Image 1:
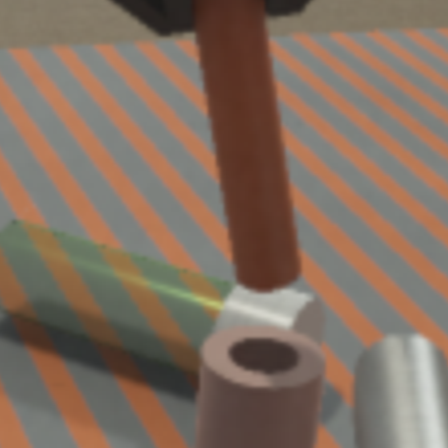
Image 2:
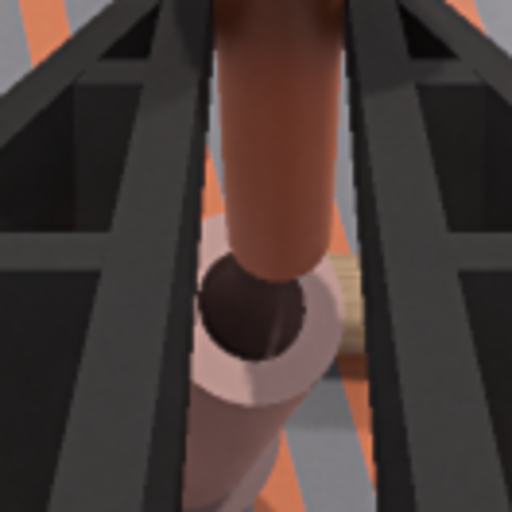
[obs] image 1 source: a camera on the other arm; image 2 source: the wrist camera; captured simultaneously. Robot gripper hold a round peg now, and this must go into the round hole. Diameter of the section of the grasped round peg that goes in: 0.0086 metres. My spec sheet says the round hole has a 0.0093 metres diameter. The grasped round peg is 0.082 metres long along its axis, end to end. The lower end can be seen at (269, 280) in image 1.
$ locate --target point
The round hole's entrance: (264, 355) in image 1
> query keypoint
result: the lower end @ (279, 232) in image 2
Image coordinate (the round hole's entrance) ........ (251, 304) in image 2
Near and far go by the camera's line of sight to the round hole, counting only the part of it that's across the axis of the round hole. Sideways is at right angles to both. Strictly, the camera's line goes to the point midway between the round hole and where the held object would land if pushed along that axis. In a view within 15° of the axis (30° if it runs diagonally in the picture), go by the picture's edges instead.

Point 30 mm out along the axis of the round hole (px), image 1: (286, 137)
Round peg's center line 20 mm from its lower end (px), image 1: (247, 135)
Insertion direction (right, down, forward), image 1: [-0.08, 0.90, 0.43]
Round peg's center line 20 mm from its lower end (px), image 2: (279, 124)
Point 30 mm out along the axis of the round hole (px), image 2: (341, 158)
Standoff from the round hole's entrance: 10 mm
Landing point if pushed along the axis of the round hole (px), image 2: (254, 274)
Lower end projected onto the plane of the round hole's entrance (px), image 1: (263, 345)
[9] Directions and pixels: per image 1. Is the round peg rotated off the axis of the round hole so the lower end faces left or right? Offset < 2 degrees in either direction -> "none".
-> Right
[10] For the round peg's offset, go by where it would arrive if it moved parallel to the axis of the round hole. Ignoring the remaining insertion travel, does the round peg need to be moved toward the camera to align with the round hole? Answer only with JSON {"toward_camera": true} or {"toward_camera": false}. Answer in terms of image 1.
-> {"toward_camera": true}
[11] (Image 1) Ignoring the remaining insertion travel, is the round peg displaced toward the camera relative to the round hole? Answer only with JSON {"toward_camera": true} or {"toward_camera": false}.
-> {"toward_camera": false}
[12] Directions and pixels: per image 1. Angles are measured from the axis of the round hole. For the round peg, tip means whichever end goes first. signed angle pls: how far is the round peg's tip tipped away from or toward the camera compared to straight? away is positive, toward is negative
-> +1.9°
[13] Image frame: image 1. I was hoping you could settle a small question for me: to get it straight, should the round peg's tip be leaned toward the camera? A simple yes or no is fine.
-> Yes
